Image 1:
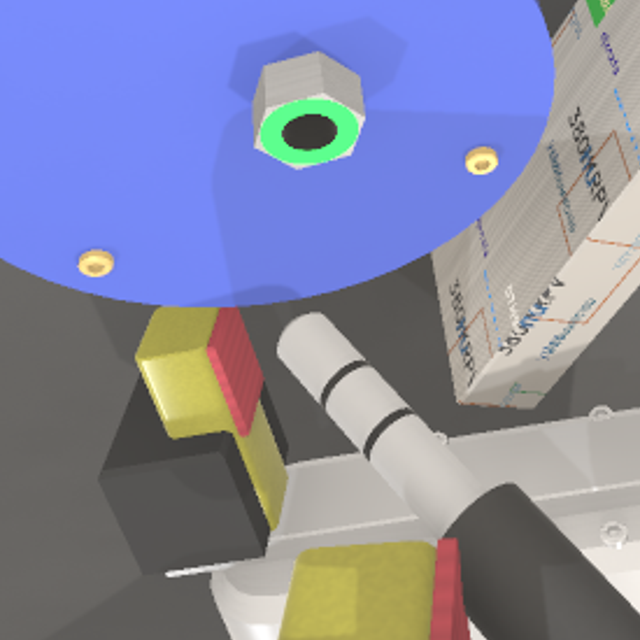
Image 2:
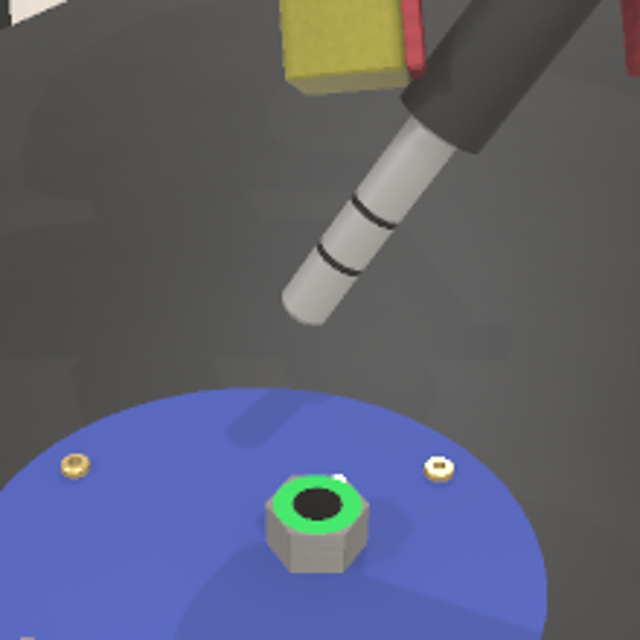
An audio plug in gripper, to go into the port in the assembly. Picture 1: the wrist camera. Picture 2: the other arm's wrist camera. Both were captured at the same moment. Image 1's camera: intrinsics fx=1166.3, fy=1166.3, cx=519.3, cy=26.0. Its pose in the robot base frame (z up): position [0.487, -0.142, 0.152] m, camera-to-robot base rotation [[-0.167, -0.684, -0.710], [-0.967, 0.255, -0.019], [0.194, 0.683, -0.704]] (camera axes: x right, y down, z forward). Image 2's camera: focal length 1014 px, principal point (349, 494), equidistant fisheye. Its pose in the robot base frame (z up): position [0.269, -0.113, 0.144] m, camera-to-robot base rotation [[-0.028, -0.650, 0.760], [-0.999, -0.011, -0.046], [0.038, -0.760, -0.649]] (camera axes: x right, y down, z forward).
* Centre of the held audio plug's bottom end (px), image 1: (297, 331)
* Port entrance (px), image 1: (309, 132)
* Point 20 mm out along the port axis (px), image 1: (321, 261)
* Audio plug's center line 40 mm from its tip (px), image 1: (549, 612)
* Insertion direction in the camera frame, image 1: [-0.19, -0.68, 0.70]
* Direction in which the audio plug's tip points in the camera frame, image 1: [-0.67, -0.47, 0.58]
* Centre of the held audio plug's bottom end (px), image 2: (299, 312)
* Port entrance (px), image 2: (317, 504)
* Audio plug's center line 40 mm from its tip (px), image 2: (493, 54)
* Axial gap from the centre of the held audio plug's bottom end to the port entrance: 29.6 mm
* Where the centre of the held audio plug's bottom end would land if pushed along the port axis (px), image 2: (297, 494)
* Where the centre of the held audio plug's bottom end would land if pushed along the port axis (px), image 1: (283, 127)

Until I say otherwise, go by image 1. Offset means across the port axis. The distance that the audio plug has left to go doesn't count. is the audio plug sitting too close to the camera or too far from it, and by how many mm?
too close to the camera, 1.4 mm

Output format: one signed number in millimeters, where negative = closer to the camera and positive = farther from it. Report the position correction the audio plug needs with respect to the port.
1.4

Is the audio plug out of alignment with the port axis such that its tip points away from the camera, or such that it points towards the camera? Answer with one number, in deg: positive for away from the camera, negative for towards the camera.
6.9

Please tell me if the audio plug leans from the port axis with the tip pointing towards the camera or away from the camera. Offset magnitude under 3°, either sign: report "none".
Away

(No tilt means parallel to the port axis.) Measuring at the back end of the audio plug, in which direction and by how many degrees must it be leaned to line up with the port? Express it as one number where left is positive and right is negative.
+30.3°

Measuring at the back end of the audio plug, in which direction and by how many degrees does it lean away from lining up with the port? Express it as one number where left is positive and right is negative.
-30.3°

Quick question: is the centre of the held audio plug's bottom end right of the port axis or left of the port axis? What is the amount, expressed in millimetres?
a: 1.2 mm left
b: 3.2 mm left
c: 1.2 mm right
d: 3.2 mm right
b
